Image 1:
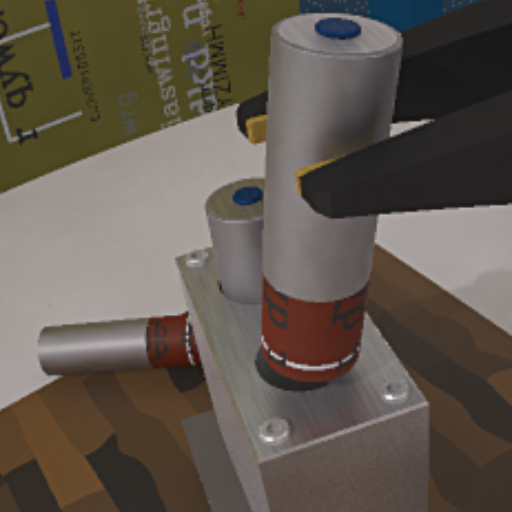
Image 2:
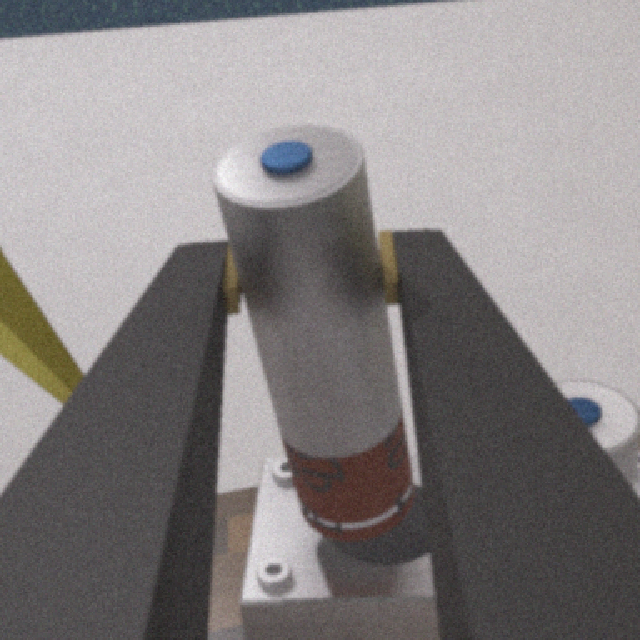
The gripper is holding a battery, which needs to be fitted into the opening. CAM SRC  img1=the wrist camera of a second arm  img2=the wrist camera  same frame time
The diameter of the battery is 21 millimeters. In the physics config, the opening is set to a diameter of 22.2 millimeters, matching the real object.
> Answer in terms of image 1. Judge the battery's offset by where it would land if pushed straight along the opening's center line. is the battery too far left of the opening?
no
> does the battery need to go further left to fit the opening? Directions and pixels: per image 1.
yes
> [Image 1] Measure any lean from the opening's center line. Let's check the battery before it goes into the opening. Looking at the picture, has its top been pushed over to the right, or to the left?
Right
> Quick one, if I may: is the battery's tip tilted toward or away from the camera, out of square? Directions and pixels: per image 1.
Away
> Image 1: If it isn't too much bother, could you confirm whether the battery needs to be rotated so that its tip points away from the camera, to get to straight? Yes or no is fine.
No
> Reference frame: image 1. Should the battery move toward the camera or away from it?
away
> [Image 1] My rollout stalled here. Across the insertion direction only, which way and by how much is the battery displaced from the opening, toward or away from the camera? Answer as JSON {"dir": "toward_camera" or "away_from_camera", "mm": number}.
{"dir": "toward_camera", "mm": 5}
